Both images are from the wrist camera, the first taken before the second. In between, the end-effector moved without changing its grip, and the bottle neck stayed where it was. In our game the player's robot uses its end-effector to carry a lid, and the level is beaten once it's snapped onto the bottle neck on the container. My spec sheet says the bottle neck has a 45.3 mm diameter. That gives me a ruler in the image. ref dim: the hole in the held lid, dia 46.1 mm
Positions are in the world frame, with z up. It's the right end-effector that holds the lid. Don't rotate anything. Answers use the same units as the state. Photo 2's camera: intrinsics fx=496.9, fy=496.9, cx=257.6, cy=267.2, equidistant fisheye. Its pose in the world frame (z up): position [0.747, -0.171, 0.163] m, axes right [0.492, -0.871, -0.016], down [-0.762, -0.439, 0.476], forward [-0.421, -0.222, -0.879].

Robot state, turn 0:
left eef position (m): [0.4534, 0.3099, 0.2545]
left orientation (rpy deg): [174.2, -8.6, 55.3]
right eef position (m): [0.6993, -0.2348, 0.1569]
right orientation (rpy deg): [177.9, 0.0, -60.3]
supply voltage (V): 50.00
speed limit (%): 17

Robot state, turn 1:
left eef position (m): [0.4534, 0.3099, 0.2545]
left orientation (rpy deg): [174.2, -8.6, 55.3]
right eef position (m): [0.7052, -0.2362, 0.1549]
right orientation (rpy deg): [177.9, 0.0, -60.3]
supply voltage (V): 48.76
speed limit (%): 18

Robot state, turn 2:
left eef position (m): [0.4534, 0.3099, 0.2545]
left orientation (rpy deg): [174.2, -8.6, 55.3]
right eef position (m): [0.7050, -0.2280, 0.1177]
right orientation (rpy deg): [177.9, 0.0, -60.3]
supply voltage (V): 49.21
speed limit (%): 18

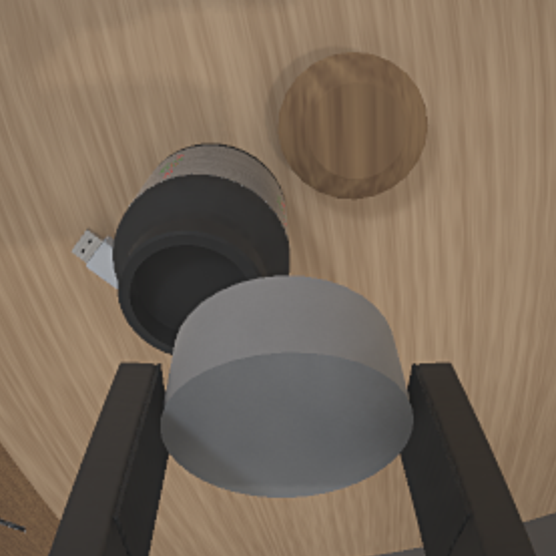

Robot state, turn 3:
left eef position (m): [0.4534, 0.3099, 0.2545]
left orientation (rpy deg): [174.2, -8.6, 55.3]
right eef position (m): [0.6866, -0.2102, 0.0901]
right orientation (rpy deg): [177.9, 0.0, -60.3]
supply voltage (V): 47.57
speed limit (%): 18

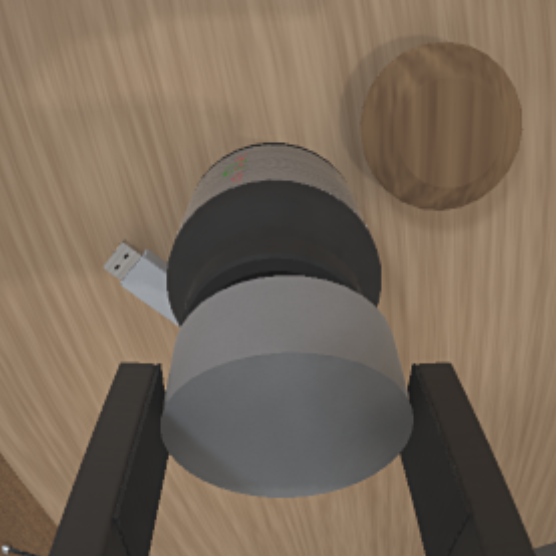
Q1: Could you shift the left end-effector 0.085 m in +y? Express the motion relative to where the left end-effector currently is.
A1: [0.0000, 0.0850, 0.0000]
